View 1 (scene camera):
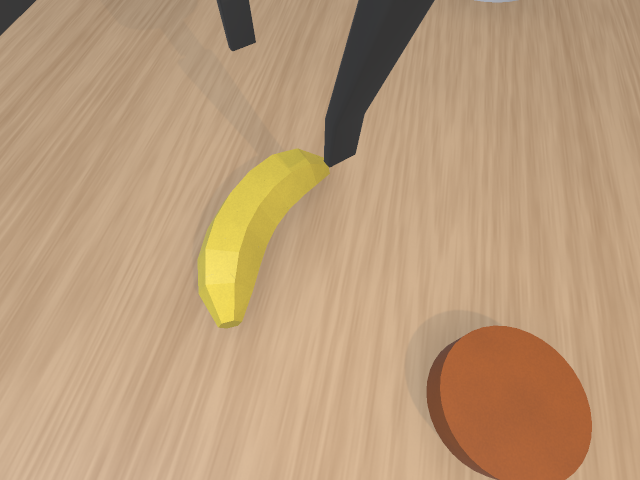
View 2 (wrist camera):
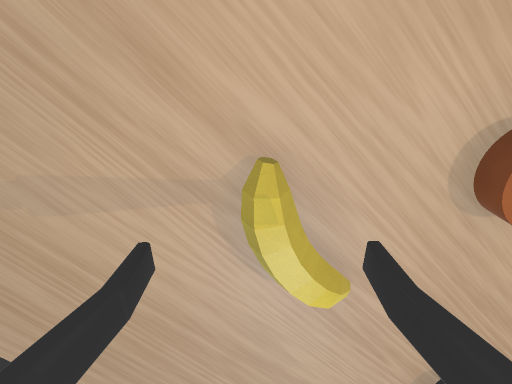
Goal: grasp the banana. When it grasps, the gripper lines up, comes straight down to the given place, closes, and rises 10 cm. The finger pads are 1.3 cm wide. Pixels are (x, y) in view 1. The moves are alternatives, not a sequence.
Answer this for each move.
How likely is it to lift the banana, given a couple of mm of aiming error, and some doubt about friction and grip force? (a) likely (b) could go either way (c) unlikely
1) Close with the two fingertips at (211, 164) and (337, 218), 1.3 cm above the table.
b
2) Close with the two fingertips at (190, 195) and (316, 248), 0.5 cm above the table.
a
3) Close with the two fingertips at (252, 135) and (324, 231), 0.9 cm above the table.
a
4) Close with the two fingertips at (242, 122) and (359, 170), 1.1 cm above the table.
c
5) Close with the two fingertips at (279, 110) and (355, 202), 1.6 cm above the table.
c
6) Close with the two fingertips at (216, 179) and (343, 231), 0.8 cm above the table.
a
